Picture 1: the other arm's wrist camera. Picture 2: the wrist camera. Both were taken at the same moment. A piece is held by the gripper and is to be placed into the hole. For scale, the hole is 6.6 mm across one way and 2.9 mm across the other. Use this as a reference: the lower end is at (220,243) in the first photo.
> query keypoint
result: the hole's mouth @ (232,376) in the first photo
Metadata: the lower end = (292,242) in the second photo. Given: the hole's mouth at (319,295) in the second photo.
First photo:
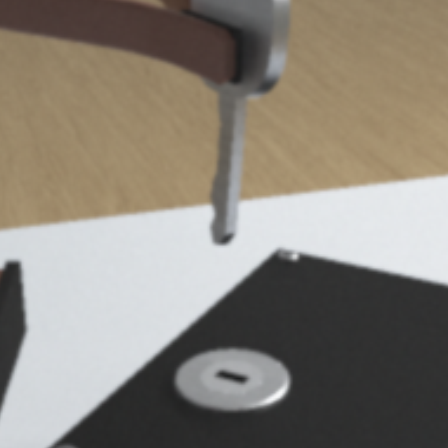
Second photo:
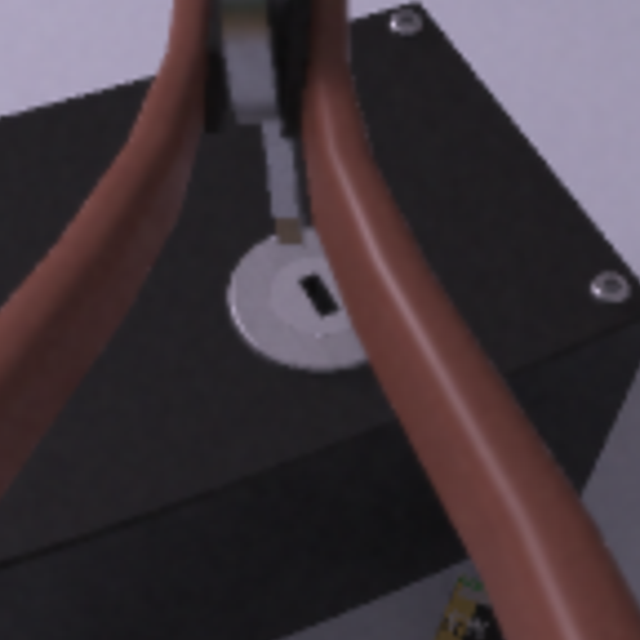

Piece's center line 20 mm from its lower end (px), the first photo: (228,145)
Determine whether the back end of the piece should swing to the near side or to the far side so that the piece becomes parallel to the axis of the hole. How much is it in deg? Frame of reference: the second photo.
4.0 degrees to the far side
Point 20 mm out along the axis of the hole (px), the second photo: (332,194)
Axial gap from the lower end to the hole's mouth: 23.8 mm
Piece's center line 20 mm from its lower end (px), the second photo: (277,127)
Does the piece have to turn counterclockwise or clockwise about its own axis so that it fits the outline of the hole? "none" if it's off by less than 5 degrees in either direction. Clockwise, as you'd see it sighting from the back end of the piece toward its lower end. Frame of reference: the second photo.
Counterclockwise
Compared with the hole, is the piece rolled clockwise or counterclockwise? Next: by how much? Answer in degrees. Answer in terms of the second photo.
27.5 degrees clockwise
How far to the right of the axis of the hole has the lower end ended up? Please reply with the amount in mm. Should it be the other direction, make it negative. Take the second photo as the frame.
-3.8
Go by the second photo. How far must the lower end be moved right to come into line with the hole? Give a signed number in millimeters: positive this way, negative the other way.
3.8
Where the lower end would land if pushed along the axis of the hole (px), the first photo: (220,348)
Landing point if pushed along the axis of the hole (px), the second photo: (279,361)
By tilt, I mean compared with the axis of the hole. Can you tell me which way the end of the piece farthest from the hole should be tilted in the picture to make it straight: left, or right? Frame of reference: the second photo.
Right
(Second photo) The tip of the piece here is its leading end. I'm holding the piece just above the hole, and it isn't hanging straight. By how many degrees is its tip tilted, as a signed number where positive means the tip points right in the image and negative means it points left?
7.3°
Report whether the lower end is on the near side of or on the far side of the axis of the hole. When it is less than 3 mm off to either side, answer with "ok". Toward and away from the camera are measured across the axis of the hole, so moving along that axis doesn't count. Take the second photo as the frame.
Near side
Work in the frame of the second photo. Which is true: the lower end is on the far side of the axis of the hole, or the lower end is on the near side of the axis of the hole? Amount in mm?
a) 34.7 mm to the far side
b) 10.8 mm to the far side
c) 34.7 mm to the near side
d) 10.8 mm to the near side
d
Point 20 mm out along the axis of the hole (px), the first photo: (232,286)
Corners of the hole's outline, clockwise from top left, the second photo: (297,279), (317,272), (341,310), (320,318)
